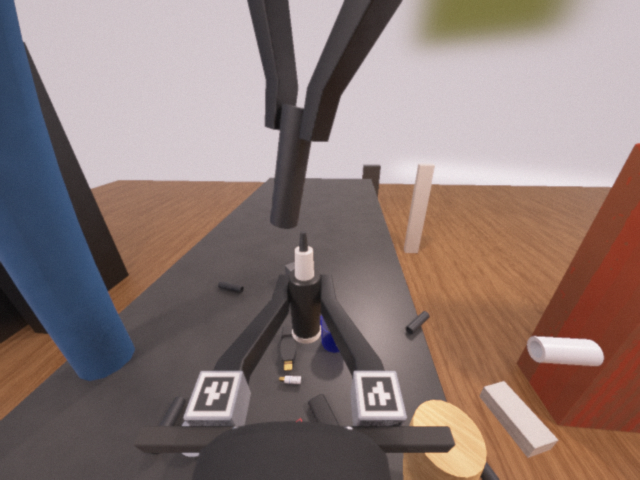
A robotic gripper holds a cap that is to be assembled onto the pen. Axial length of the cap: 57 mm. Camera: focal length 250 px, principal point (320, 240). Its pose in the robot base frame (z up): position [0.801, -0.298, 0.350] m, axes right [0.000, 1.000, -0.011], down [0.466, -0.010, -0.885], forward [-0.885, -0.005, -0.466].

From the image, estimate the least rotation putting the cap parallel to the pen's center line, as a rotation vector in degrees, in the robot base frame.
[11, -1, 0]

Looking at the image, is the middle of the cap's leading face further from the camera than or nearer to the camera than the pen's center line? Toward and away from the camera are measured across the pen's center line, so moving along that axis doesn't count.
Further

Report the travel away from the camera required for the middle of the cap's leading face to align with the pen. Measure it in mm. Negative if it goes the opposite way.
-9.5

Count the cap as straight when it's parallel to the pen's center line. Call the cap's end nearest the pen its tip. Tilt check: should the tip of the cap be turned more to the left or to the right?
right

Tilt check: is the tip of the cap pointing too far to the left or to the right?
left

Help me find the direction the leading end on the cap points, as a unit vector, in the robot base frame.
[-0.01, -0.20, -0.98]

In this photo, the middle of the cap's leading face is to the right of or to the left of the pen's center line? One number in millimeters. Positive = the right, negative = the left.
-10.0

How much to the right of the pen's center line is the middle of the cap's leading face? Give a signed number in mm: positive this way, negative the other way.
-10.0

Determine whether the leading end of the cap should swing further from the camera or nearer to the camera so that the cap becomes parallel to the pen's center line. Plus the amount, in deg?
Nearer, 2°

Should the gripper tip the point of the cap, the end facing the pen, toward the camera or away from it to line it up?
Toward the camera

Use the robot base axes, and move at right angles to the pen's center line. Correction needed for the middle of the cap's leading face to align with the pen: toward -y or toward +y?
+y

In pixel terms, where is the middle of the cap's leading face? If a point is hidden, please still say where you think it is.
(283, 222)

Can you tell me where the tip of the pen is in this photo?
(303, 232)

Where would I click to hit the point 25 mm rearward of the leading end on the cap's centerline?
(290, 177)

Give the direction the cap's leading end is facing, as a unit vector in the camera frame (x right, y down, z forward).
[-0.19, 0.86, 0.47]

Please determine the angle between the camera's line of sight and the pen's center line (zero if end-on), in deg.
64°

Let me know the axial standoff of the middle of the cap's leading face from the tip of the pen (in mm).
1.8 mm

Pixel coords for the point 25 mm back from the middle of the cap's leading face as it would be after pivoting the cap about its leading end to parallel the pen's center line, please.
(280, 176)

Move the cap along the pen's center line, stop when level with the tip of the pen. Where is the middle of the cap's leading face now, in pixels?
(284, 225)

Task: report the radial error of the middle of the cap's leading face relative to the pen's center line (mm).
13.7 mm
